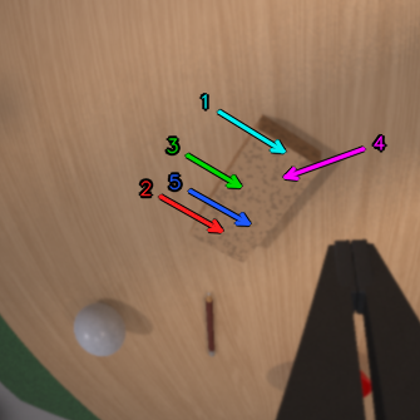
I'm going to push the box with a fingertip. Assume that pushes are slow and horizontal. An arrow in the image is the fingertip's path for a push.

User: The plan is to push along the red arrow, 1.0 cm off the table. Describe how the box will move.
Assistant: It slides, and turns counterclockwise by about 25° (seen from above).
